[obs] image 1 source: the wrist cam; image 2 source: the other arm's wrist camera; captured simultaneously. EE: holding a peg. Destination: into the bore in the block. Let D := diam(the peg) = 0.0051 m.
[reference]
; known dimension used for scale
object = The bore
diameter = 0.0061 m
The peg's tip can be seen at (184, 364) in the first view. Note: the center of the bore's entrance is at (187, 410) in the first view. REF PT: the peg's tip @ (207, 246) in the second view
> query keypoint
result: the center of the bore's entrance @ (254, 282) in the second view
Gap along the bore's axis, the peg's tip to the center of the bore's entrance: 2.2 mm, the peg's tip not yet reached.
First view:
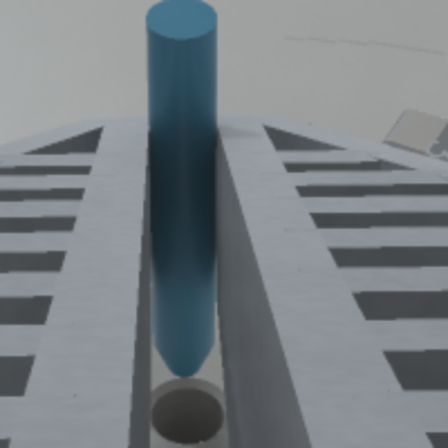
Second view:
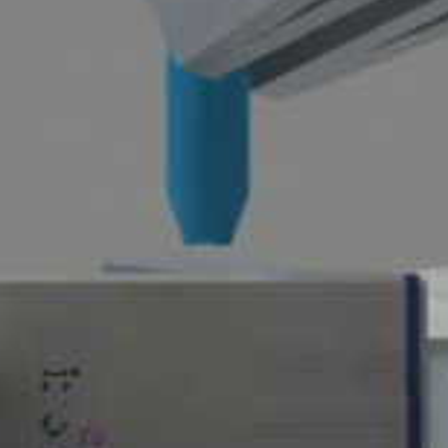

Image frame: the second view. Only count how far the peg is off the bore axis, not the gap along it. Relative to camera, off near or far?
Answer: Far

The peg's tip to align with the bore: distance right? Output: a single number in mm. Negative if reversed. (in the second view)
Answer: 2.8

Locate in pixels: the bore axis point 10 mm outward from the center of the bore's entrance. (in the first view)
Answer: (187, 323)

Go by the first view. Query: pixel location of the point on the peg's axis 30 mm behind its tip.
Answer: (182, 78)

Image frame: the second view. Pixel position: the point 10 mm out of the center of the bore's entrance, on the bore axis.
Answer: (253, 116)

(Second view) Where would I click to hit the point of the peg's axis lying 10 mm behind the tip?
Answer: (208, 83)

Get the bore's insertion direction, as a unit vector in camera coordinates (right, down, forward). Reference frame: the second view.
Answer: [0.00, 0.99, -0.13]

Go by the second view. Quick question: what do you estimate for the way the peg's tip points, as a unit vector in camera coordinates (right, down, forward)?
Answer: [-0.01, 0.99, -0.12]

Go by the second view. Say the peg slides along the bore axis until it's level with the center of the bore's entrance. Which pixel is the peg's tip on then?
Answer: (207, 283)

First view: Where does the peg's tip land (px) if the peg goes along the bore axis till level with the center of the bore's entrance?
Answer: (184, 383)
